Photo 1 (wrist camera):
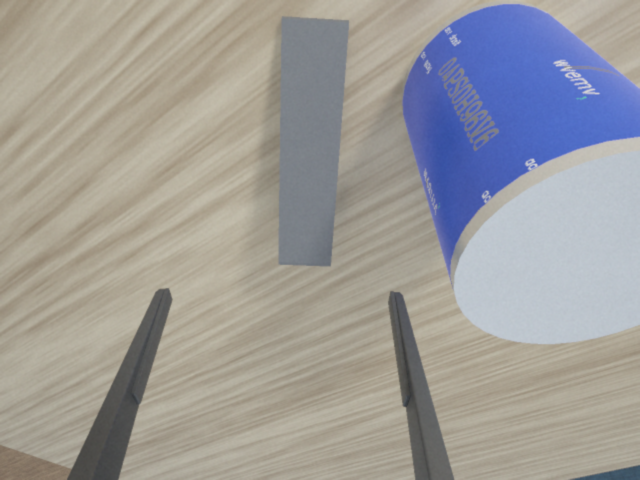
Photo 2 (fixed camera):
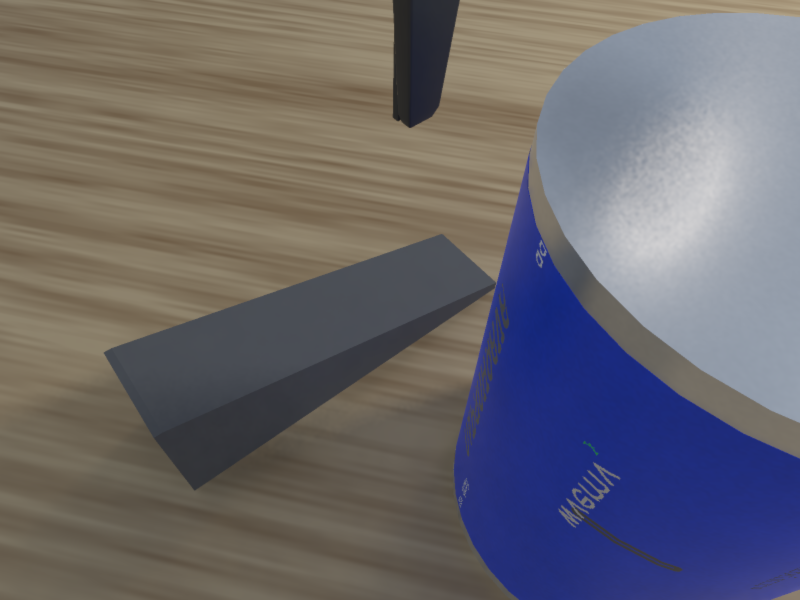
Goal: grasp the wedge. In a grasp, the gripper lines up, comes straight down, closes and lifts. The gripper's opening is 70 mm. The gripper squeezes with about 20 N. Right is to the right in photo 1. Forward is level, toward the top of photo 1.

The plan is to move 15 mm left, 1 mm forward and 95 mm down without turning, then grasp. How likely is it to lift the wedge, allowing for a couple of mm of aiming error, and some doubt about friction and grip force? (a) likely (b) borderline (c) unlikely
b
